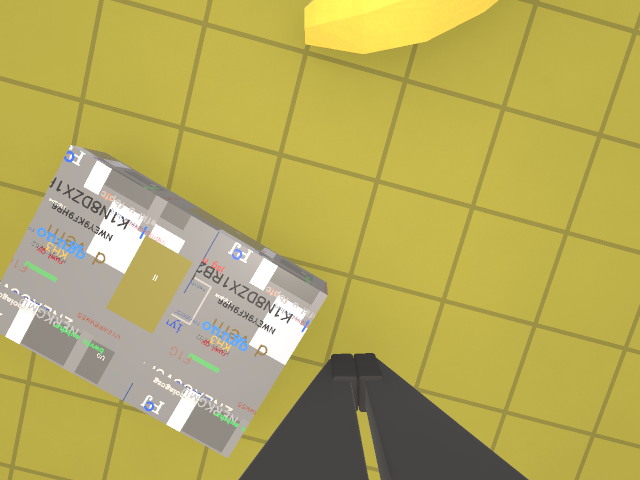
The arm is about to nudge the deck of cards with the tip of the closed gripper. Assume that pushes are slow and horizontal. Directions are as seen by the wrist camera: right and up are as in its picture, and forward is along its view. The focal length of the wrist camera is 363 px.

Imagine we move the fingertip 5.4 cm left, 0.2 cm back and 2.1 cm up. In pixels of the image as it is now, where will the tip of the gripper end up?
(190, 307)

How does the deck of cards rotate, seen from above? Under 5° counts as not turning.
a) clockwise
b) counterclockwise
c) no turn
c
